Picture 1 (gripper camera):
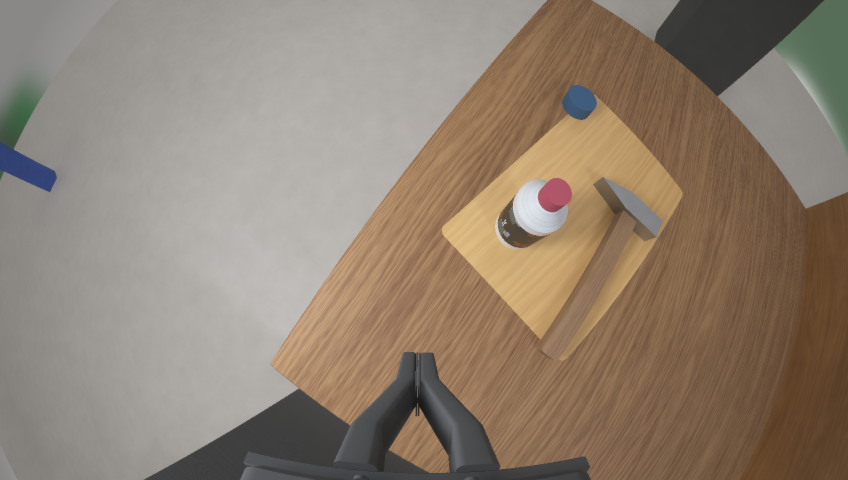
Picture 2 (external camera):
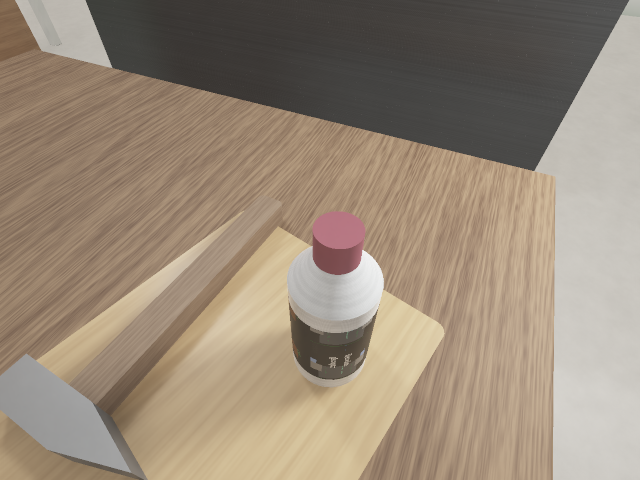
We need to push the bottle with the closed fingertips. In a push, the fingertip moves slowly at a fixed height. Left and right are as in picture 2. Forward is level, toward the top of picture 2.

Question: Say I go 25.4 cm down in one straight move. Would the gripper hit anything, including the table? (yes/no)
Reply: yes
